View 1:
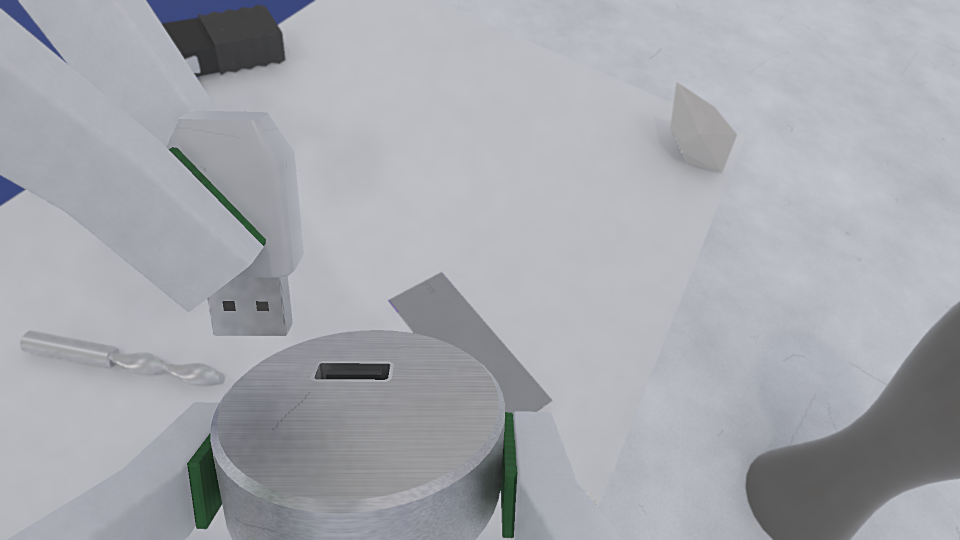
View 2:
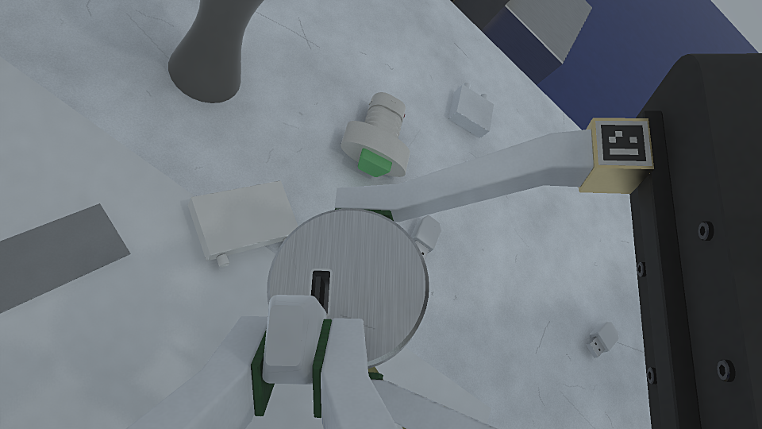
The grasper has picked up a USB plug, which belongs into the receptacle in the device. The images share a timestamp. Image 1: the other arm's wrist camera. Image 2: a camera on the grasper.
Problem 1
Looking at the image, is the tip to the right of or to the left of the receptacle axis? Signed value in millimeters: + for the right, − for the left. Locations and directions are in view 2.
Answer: -0.8
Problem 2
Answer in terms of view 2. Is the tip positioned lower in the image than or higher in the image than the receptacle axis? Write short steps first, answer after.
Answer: Tip at [310, 349], receptacle at [320, 292]
Gap along the axis ≈ 8.0 mm
Pushed straight in, it lands at [314, 351]
Its miss has a component of 59.0 px toward the bottom of the picture
Scale that way ≈ 3.65 px/mm
Offset = 59.0 / 3.65 = 16.2 mm
Final answer: Lower
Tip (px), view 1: [254, 329]
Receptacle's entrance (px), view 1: [353, 371]
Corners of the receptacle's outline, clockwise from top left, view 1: [319, 363], [390, 363], [387, 380], [313, 379]
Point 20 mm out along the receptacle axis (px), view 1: [346, 266]
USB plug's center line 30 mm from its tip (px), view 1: [229, 153]
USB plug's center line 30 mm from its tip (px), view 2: [290, 337]
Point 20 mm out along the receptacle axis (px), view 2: [310, 277]
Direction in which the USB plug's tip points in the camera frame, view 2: [0.00, 0.33, 0.94]
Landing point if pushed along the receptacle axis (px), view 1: [259, 370]
